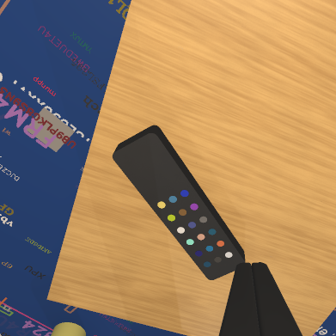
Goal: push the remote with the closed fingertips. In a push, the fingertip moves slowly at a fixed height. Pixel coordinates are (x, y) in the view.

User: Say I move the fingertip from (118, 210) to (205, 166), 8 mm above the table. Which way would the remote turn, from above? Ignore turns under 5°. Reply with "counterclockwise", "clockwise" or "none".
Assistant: clockwise
